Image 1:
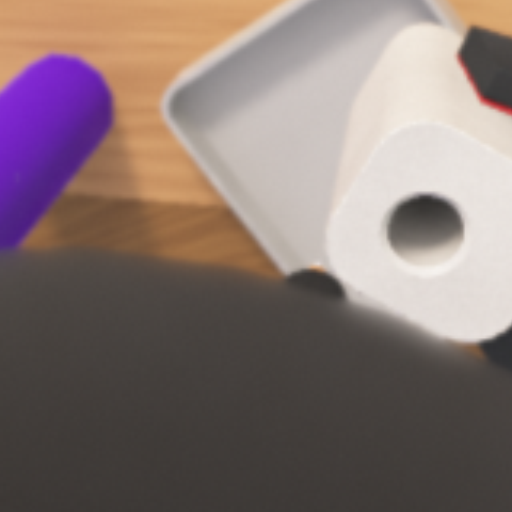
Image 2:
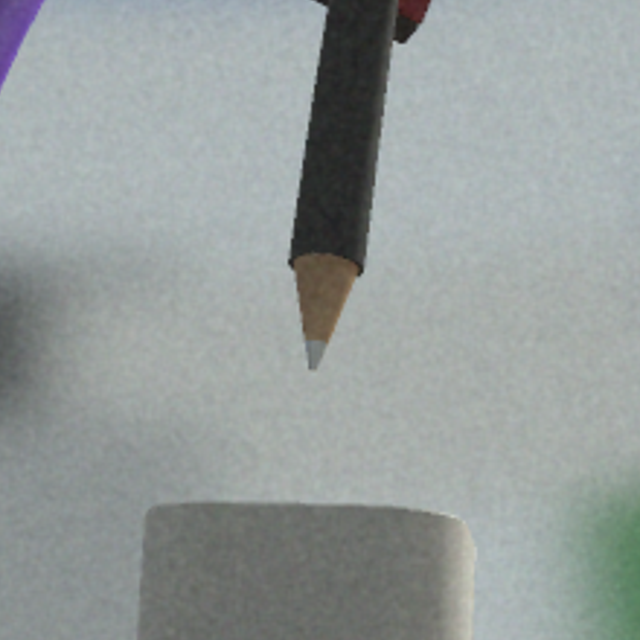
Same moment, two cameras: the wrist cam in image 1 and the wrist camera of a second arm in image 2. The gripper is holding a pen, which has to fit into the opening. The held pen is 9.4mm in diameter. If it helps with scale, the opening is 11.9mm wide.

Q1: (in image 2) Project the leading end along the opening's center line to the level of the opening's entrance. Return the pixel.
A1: (302, 552)
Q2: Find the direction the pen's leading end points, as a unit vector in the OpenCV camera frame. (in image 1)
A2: [-0.02, -0.20, 0.98]
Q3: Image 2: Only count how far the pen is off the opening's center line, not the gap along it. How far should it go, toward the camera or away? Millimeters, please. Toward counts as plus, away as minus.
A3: +15 mm
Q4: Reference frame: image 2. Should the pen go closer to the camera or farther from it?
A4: Closer
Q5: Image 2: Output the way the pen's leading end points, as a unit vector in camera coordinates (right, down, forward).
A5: [-0.09, 0.98, -0.19]
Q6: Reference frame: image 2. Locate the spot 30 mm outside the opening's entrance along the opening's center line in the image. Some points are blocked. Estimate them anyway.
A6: (326, 261)
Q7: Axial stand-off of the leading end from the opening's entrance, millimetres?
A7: 22 mm
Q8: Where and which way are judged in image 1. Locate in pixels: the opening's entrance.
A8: (425, 234)
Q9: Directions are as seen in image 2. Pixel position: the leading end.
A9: (313, 370)
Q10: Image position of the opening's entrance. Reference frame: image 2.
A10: (310, 534)
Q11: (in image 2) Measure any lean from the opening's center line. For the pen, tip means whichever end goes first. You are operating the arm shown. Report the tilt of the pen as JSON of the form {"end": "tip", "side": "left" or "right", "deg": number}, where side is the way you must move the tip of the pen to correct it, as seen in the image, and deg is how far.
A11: {"end": "tip", "side": "right", "deg": 3}
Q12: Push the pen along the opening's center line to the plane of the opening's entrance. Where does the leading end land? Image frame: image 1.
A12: (330, 207)
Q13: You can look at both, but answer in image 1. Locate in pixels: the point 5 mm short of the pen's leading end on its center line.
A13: (315, 279)
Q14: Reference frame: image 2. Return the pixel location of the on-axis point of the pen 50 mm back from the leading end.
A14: (360, 20)
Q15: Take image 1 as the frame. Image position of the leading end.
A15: (318, 266)
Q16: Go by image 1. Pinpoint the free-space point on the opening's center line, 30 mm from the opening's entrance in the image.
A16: (425, 321)
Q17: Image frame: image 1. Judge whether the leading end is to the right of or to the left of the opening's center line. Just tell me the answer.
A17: left
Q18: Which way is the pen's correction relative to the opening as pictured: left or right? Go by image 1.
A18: Right
